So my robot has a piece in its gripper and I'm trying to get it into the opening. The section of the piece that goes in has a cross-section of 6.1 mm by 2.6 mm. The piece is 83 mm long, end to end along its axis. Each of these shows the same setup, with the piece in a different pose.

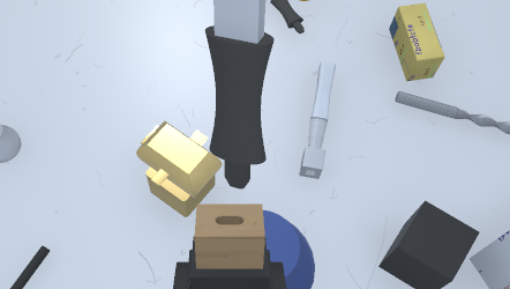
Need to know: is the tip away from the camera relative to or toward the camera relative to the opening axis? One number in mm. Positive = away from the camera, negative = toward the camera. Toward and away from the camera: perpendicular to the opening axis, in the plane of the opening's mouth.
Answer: -1

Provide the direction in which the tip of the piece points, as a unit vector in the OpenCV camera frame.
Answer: [0.00, 0.64, 0.77]

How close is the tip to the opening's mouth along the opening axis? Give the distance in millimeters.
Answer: 10 mm

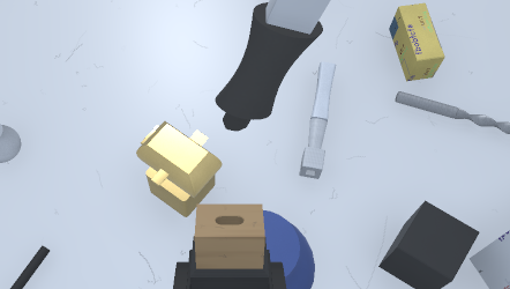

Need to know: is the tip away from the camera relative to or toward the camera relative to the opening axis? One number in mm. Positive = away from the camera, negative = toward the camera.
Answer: 11

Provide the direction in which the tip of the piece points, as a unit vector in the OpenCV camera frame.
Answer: [-0.27, 0.27, 0.92]

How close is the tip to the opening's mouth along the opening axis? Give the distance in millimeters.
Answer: 19 mm

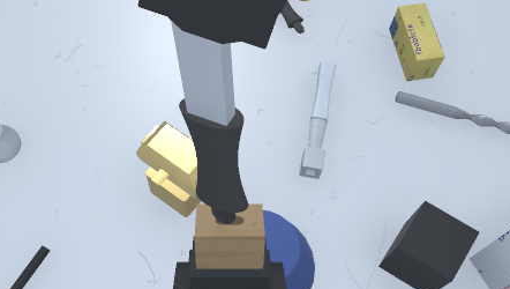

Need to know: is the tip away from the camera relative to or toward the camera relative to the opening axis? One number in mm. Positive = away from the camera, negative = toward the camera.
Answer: -2

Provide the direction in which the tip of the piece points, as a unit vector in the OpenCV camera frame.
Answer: [0.07, 0.47, 0.88]

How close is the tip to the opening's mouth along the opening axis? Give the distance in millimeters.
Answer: 1 mm
